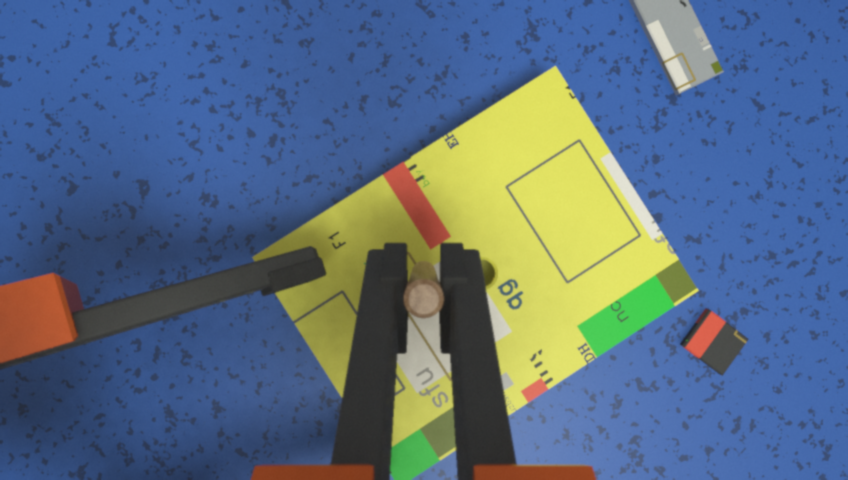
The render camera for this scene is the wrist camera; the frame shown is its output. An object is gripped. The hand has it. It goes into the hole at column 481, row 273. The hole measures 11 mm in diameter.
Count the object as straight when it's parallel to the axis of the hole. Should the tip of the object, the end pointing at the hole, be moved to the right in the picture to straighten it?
No
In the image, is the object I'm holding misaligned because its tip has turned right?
Yes
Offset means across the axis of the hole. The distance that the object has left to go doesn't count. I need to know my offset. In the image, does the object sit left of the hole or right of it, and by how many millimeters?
Left of it, 22.6 mm
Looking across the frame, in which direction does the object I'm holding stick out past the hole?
To the left.
